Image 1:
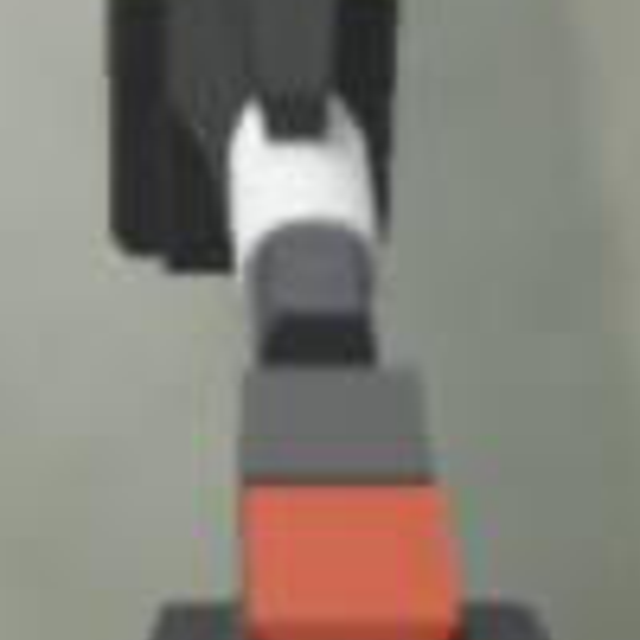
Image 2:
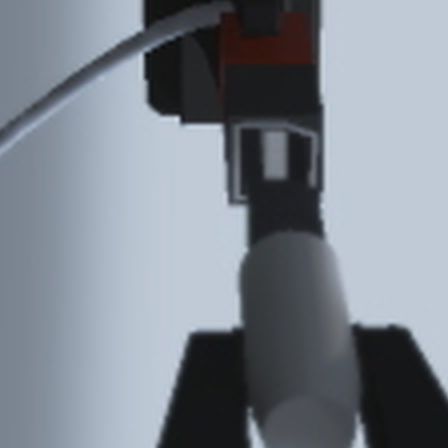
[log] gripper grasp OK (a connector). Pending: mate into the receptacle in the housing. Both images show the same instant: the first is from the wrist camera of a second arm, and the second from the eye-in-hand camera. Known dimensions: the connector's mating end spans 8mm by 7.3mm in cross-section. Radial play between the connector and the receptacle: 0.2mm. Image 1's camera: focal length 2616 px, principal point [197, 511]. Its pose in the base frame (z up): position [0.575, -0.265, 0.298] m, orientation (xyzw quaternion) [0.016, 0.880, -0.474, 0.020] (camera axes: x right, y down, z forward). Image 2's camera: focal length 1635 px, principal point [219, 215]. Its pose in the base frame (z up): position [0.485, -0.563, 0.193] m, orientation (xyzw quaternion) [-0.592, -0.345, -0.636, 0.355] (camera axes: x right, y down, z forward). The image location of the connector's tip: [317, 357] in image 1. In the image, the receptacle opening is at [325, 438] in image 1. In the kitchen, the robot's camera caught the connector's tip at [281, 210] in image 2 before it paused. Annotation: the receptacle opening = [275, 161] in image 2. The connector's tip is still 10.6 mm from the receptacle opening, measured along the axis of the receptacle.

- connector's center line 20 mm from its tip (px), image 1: [305, 224]
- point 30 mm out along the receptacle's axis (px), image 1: [305, 228]
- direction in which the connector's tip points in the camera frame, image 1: [0.01, 0.54, -0.84]
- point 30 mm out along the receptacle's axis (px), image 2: [294, 315]
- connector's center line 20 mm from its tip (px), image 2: [295, 319]
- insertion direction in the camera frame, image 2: [-0.03, -0.51, 0.86]
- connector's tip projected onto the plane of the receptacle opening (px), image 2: [275, 161]
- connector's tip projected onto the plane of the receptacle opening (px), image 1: [325, 438]
